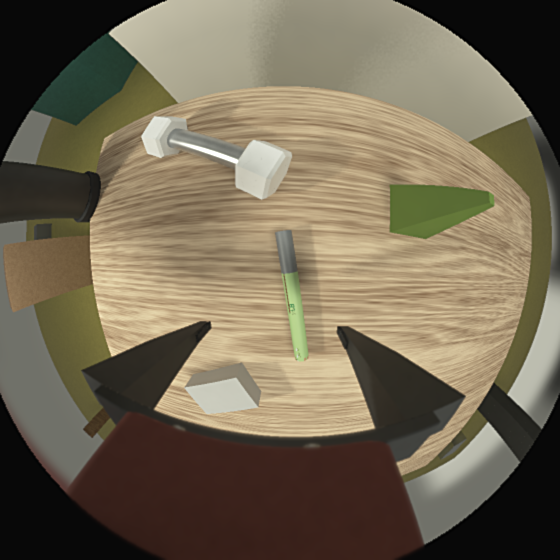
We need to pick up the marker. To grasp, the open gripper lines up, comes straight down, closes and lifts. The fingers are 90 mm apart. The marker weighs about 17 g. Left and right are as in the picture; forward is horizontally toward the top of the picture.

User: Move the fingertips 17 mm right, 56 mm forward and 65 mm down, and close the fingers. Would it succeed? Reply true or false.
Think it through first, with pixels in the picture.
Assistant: Open fingertips: (248, 244) and (340, 246)
Their height above the table: 8 mm
Way in: clear.
The fingers overlap it by 9 mm from their tips.
Width at the pads: 16 mm
Once gripped, the pads press on it about 5° from head-on.
Weight: about 17 g
Center of mass: (293, 300), 57 mm horizontally from the middle of where it's gripped
The pads can hold that.
Answer: true

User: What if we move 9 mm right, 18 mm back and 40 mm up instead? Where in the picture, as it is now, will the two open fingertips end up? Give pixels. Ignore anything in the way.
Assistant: (206, 380) and (362, 385)

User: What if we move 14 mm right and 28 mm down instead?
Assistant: (239, 312) and (345, 314)

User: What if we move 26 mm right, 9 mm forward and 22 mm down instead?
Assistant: (251, 304) and (361, 305)

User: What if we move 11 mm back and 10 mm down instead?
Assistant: (218, 331) and (332, 335)
